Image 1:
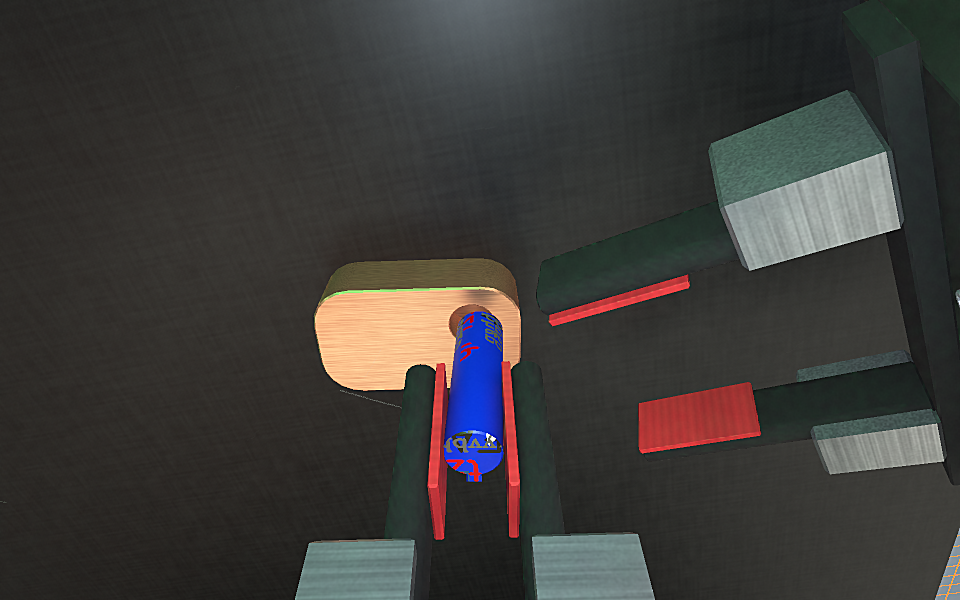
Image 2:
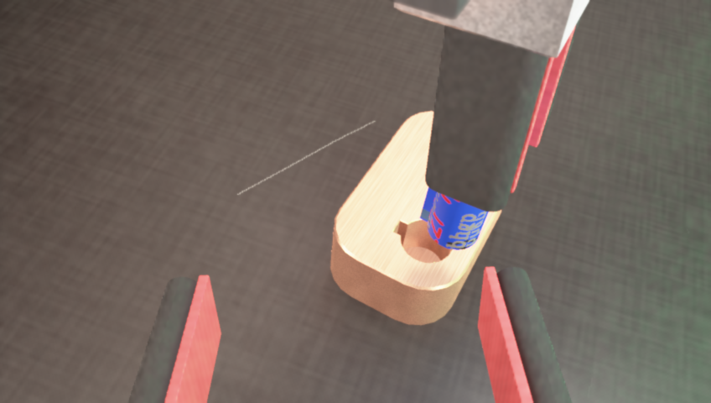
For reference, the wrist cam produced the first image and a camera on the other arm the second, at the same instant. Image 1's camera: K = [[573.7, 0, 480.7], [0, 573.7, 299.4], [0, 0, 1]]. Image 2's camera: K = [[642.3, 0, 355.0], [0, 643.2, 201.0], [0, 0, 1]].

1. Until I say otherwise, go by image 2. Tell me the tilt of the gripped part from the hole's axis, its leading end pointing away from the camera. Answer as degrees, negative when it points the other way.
-2
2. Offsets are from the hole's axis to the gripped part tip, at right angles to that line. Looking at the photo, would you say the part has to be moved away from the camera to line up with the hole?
Yes
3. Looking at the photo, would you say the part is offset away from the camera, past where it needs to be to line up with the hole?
No
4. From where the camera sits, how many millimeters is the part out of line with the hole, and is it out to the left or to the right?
5.7 mm, to the right
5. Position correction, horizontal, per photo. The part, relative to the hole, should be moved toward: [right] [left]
Left
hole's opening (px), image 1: x=471, y=324
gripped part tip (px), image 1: x=479, y=330
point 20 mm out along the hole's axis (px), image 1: x=471, y=362
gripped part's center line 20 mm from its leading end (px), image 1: x=477, y=372
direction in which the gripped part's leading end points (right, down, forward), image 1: [0.03, -0.51, 0.86]
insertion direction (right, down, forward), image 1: [-0.01, -0.51, 0.86]
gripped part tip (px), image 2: x=452, y=229
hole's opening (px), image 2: x=426, y=240
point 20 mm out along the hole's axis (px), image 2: x=440, y=194
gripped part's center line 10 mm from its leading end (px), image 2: x=461, y=204
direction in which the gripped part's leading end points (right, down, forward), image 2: [-0.10, 0.64, 0.76]
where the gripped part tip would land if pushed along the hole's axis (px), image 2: x=443, y=257
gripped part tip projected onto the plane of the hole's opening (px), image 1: x=479, y=307
